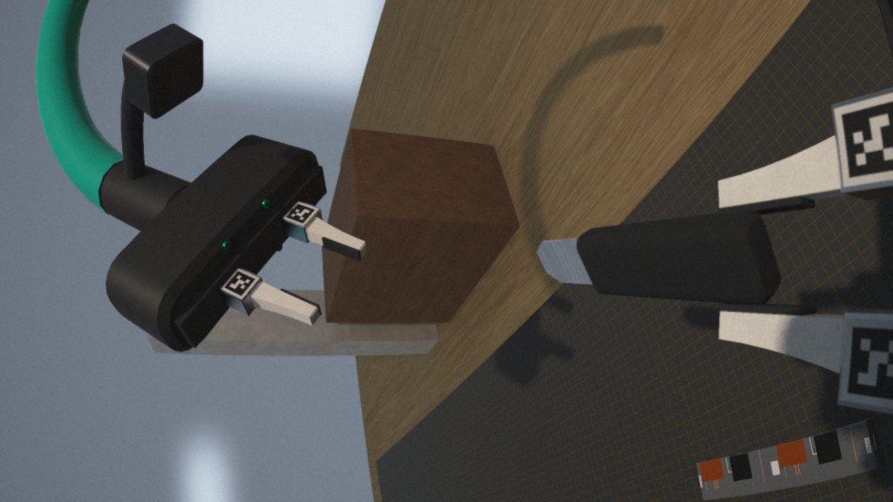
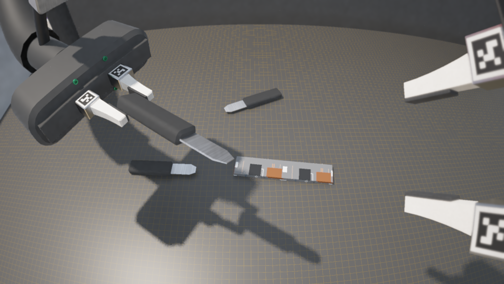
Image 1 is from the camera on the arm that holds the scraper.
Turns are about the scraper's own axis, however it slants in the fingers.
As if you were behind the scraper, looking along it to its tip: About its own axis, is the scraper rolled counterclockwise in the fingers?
Yes
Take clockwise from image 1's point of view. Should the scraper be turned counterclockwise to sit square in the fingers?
No
